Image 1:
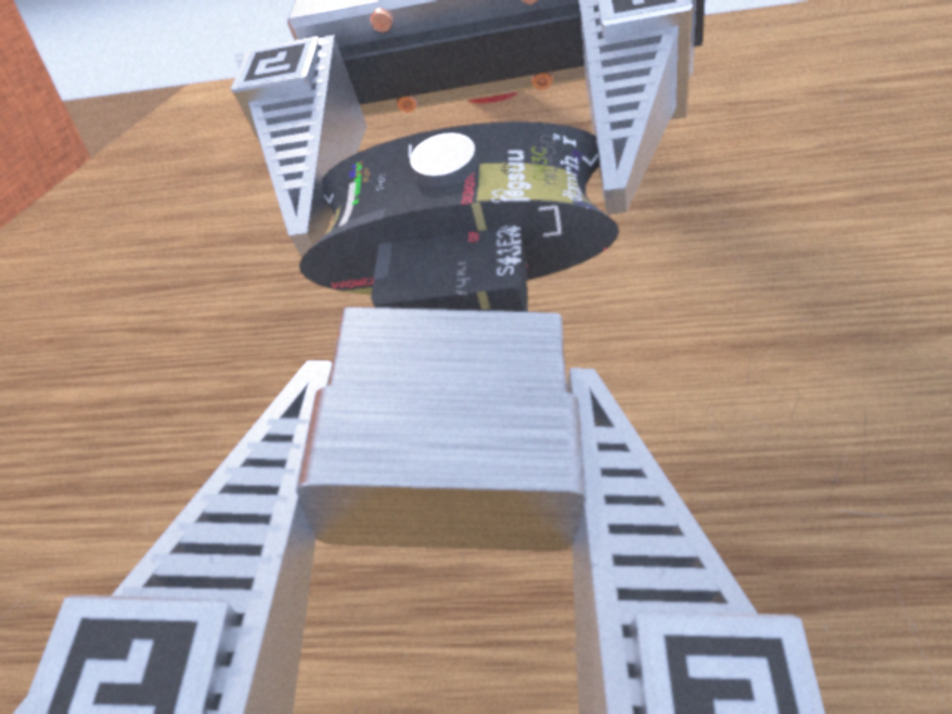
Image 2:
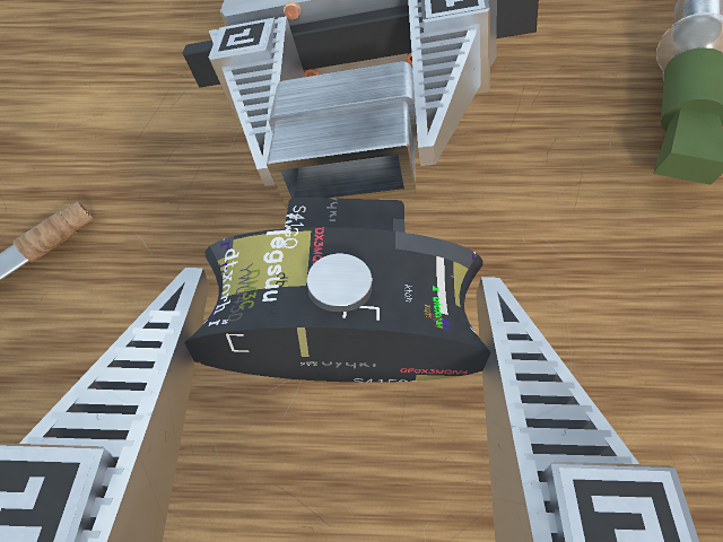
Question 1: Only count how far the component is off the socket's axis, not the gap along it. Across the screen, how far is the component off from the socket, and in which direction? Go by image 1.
1 mm to the left
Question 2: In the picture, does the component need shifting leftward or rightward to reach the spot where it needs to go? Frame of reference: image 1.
It needs shifting rightward.
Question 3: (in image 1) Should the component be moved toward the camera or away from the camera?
toward the camera
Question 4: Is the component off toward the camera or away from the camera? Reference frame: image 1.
away from the camera
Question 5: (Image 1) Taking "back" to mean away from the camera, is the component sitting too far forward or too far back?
too far back
